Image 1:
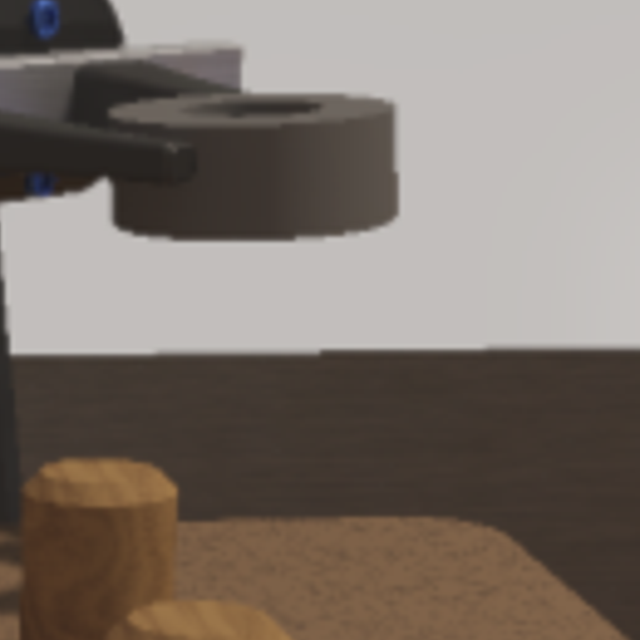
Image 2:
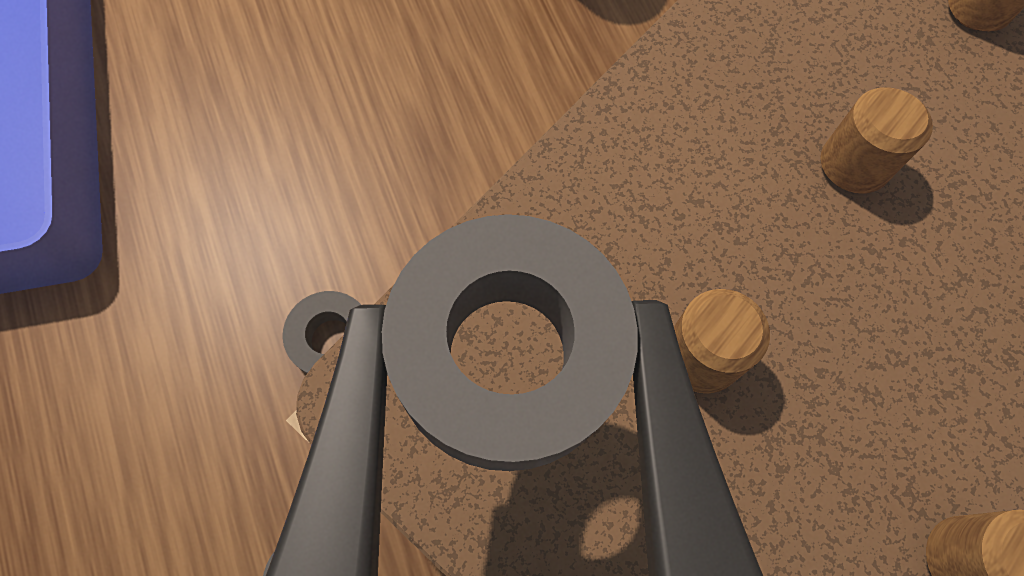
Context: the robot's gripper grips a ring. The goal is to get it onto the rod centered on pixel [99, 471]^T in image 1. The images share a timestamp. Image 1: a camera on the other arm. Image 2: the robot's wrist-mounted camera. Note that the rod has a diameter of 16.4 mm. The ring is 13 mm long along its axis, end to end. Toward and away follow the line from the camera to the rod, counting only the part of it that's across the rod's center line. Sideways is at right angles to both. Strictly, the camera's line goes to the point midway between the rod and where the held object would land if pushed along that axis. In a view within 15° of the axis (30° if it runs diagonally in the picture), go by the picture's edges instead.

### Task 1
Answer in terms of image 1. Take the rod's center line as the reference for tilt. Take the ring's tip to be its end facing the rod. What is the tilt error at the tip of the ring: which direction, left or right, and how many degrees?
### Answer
Right, 2.8°
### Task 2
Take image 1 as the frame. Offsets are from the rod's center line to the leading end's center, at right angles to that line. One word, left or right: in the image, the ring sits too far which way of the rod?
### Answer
right
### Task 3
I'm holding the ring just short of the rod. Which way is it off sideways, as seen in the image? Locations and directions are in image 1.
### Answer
Right.
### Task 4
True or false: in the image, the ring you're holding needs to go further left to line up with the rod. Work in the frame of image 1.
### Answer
True
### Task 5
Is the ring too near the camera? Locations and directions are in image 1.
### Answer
No
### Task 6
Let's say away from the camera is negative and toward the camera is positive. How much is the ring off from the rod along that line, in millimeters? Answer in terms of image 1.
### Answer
-38.7 mm
